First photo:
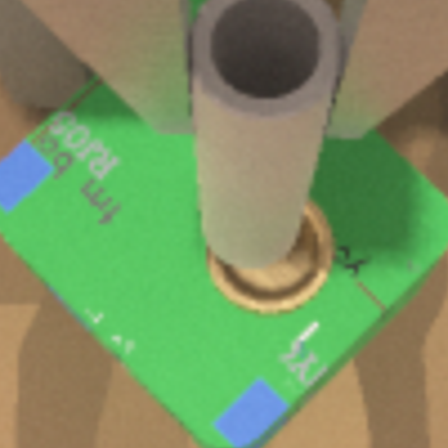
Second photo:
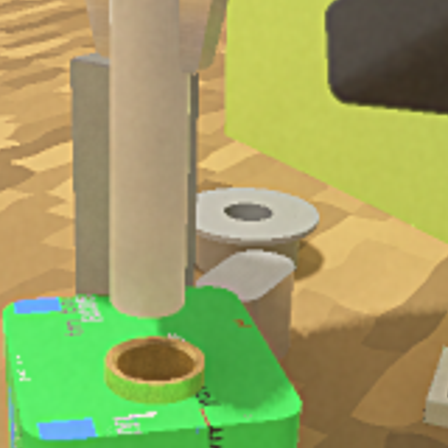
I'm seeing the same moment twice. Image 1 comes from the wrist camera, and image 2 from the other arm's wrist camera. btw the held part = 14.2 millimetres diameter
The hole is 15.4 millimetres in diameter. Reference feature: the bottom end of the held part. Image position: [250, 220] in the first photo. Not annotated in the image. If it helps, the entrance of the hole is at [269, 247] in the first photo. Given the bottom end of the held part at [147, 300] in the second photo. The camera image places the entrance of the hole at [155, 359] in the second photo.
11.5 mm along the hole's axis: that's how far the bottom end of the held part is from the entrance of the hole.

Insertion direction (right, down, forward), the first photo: [0.02, 0.24, 0.97]
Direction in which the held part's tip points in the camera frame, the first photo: [-0.01, 0.22, 0.98]
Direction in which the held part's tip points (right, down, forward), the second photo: [0.03, 0.87, 0.49]
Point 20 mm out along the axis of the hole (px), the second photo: [156, 265]
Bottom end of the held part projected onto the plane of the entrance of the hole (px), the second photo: [147, 352]
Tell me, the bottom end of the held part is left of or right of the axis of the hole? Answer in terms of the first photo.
Left
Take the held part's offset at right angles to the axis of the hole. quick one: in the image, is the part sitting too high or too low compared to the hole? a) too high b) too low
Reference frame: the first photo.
a
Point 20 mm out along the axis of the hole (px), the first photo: [270, 215]
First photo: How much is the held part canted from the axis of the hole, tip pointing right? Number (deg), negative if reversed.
-1
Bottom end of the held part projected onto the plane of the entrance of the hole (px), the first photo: [250, 238]
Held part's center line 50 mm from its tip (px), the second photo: [150, 47]
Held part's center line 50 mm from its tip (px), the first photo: [259, 116]
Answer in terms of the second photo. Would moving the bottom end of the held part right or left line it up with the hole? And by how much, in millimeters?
Right, 1.6 mm
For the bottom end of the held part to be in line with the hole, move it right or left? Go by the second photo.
Right
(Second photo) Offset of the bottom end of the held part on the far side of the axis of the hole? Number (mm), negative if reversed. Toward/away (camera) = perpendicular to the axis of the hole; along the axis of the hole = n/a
2.7
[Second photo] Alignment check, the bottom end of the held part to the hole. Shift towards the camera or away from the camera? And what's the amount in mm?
Towards, 2.7 mm
